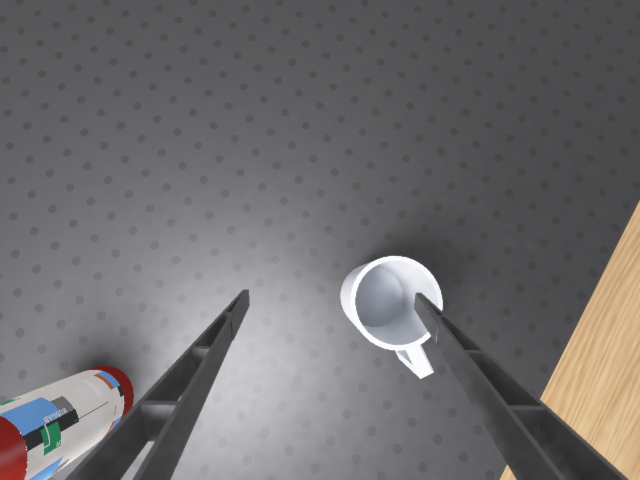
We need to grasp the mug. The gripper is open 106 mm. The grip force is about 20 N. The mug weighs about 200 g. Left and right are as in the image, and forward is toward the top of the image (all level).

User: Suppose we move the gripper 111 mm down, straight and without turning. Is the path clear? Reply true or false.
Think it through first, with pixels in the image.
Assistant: Path of the gripper's tip: (332, 298) to (326, 292)
Height above the table: 130 mm to 19 mm
After 89 mm, a finger hits the mug at (415, 341).
Answer: false

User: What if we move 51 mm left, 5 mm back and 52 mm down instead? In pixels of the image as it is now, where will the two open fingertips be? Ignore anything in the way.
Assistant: (201, 299) and (331, 302)

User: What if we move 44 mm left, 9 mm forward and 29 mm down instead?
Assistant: (200, 283) and (342, 286)

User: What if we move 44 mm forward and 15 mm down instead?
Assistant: (256, 233) and (404, 235)

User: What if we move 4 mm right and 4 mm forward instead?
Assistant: (255, 291) and (420, 293)

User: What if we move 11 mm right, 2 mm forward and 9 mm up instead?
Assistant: (264, 294) and (437, 297)

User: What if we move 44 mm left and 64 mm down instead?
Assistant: (216, 293) and (339, 295)

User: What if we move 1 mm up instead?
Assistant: (249, 297) and (414, 300)

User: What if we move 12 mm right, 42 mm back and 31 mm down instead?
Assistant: (273, 354) and (418, 356)
